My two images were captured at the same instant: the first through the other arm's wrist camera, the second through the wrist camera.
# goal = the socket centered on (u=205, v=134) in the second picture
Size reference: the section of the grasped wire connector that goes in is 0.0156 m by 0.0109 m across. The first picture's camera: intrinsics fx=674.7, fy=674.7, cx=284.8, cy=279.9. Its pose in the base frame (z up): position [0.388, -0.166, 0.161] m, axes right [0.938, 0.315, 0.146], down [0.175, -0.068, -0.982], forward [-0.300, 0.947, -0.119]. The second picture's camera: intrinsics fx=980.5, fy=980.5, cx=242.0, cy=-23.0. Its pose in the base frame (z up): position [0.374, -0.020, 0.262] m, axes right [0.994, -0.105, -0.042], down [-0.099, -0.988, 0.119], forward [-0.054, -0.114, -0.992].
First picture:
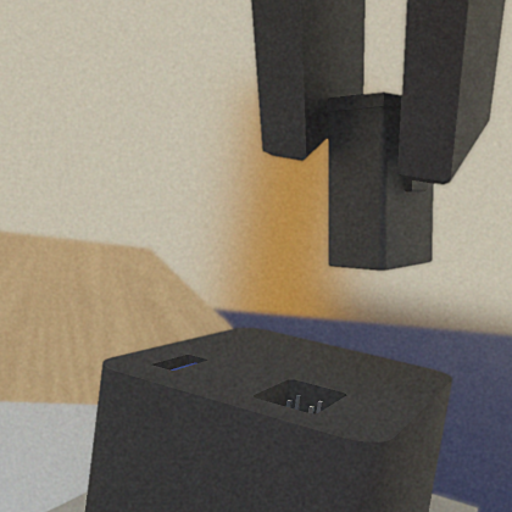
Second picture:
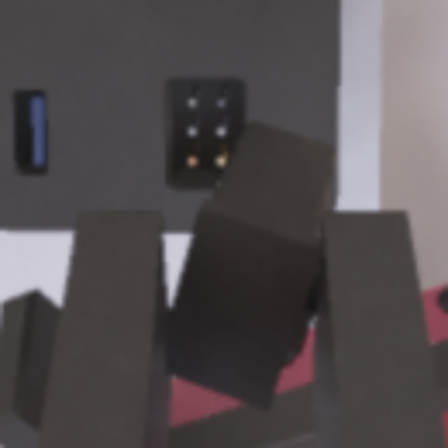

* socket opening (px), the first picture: [301, 395]
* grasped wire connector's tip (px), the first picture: [381, 264]
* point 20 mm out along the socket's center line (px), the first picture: [319, 281]
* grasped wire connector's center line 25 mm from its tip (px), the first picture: [382, 106]
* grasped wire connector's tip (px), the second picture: [275, 193]
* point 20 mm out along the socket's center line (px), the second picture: [192, 181]
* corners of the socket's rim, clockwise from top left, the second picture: [163, 77], [247, 78], [247, 191], [165, 190]
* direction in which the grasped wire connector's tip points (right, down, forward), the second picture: [0.18, -0.20, 0.96]
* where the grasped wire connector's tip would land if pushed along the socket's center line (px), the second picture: [277, 133]
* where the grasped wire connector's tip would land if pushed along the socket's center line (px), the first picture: [357, 409]
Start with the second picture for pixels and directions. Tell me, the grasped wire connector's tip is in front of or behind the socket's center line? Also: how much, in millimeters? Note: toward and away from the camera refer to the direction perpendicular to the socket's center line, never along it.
in front, 1.8 mm
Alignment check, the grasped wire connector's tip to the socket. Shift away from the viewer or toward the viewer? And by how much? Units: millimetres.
away, 1.8 mm
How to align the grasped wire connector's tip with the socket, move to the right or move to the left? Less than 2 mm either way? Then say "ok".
left
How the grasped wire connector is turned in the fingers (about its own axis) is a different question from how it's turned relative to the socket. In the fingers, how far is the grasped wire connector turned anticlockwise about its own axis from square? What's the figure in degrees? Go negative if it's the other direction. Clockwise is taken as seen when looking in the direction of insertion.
-16
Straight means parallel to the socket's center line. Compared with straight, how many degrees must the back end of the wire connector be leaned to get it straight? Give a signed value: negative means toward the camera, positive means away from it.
-6°
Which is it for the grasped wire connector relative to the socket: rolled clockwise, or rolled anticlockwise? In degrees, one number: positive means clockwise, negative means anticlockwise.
16
